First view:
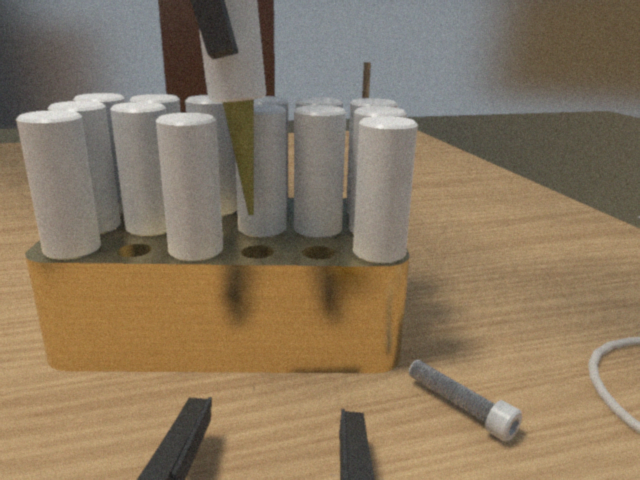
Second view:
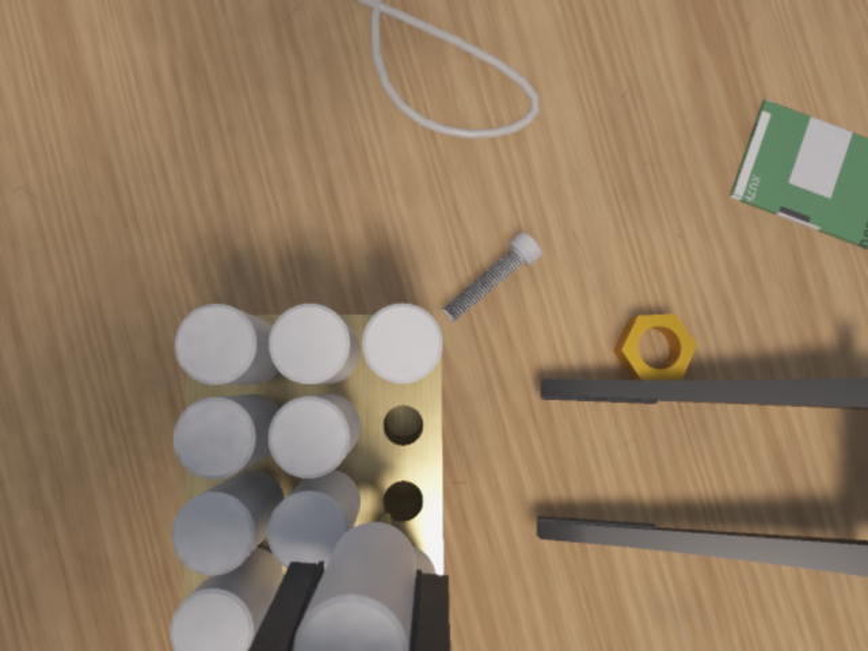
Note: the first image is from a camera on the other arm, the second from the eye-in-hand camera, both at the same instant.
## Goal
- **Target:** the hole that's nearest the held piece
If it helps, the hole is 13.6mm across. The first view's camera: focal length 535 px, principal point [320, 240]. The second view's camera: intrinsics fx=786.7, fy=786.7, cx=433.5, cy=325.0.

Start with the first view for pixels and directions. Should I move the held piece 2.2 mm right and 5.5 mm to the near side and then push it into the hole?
Not yet. Swing the held piece's tail end 5° right and 3° to the near side, pivoting on its tip. Then make that move, and slide it straight in.

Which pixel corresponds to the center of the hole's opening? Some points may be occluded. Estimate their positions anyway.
[257, 251]

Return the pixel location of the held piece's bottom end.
[251, 214]

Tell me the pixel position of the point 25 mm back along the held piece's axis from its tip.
[244, 153]

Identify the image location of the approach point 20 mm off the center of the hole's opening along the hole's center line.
[256, 205]

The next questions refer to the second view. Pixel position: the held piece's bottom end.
[386, 516]

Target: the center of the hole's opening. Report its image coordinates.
[403, 501]

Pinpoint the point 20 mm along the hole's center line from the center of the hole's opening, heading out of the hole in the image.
[403, 510]

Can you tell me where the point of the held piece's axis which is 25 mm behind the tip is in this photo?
[380, 539]

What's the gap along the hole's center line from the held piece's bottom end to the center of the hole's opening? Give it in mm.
14.1 mm

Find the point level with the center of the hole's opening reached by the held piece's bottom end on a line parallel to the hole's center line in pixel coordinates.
[387, 509]

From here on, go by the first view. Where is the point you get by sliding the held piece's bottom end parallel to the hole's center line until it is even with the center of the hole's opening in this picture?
[252, 246]

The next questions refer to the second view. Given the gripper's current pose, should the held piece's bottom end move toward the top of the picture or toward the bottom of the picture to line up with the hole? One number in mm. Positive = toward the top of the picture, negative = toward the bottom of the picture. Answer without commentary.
2.8

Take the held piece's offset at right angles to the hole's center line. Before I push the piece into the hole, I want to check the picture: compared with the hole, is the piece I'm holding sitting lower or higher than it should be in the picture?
lower
